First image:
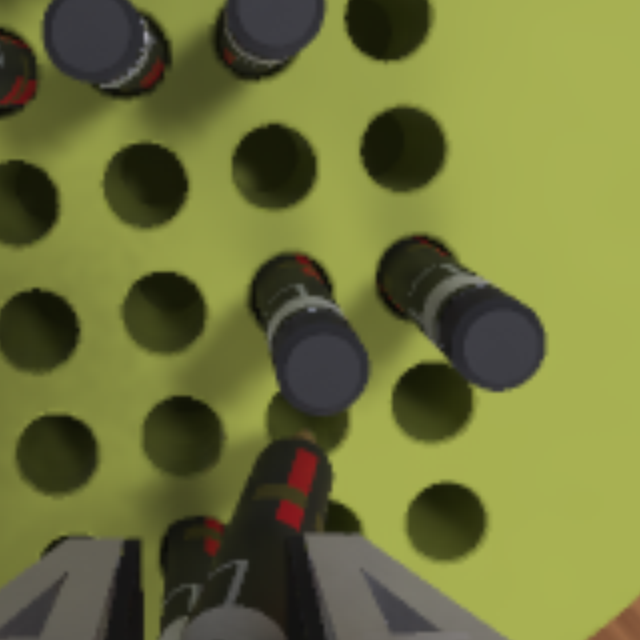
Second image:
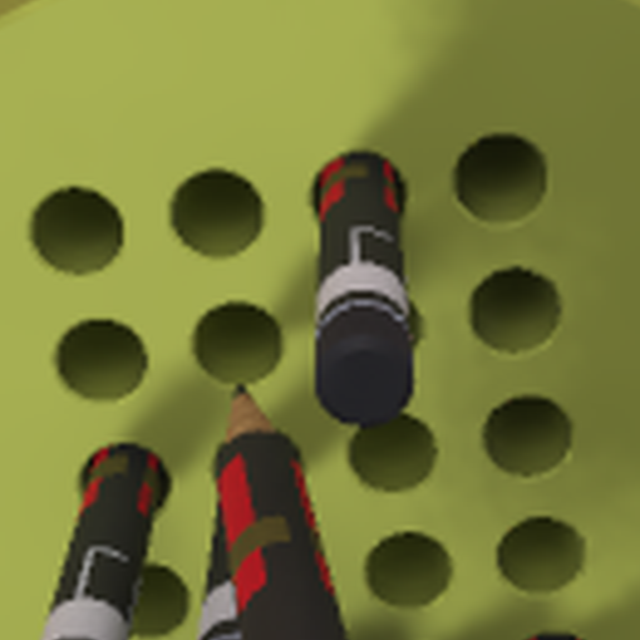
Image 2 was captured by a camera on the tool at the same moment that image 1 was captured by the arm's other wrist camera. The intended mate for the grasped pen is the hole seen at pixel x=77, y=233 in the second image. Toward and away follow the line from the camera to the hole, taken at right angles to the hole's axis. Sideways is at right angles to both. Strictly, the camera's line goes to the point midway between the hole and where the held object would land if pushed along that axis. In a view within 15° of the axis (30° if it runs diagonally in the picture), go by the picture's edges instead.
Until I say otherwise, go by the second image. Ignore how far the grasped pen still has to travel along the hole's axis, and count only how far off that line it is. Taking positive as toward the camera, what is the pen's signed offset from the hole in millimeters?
-10 mm

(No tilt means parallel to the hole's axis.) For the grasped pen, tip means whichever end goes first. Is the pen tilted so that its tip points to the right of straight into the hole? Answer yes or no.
no

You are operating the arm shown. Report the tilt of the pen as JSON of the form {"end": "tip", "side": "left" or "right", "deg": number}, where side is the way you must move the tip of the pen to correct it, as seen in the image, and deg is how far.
{"end": "tip", "side": "right", "deg": 7.9}

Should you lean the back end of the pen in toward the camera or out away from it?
away

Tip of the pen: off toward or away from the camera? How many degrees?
Away, 2.9°

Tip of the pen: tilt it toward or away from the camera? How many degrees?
Toward, 2.9°

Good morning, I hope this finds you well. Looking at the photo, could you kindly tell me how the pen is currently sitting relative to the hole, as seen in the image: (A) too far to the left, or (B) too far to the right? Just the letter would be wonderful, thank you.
B
